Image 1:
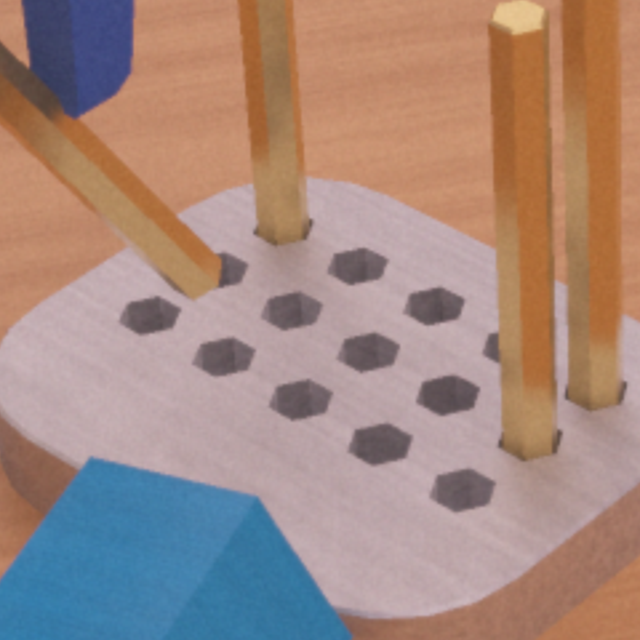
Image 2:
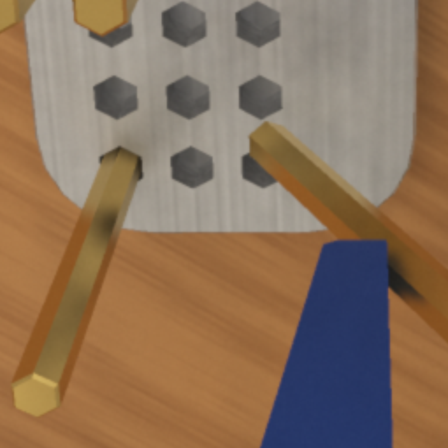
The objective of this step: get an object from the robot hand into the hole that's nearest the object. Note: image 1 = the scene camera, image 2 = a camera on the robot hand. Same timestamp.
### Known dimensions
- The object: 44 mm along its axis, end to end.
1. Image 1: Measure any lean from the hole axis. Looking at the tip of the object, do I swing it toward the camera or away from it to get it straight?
Toward

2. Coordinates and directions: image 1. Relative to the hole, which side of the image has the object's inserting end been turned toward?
Right

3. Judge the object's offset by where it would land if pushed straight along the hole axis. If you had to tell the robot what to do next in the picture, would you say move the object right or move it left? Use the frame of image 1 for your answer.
I'd say move it right.

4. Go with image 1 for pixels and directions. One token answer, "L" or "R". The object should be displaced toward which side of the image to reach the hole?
R

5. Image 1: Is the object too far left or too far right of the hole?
left
